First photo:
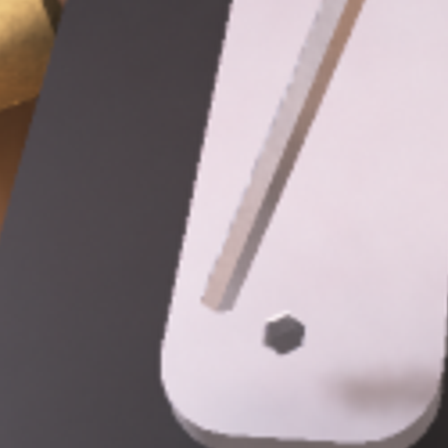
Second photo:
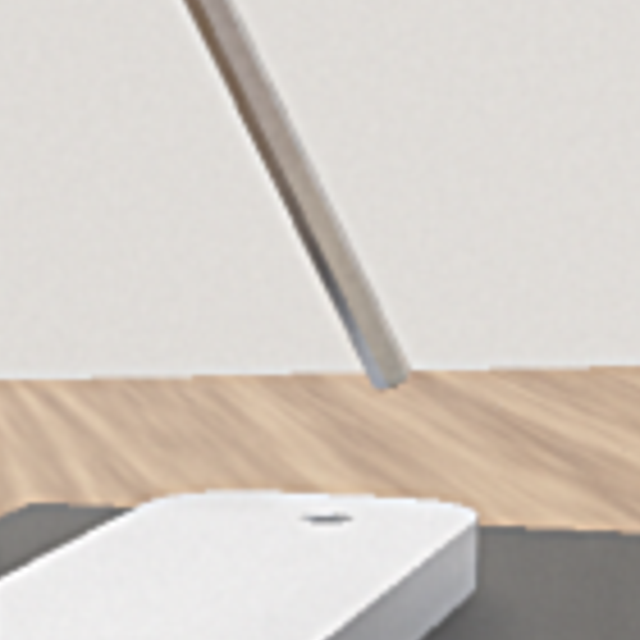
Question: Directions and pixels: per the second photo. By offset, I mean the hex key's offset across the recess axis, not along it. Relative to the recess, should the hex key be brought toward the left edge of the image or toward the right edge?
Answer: It should be brought toward the left edge.
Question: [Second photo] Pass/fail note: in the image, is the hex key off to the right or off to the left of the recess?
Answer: Off to the right
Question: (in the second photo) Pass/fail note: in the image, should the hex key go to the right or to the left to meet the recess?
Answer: To the left
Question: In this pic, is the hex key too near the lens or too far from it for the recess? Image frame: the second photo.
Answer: Too far
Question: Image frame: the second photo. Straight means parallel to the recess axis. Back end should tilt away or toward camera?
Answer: away
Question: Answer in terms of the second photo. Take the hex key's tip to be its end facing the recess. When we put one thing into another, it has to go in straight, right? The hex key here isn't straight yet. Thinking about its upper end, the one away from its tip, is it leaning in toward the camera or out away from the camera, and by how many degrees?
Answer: In toward the camera, 17 degrees.
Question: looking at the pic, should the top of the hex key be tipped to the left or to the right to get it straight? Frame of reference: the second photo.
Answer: right
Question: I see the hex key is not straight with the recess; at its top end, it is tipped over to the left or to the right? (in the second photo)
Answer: It is tipped to the left.
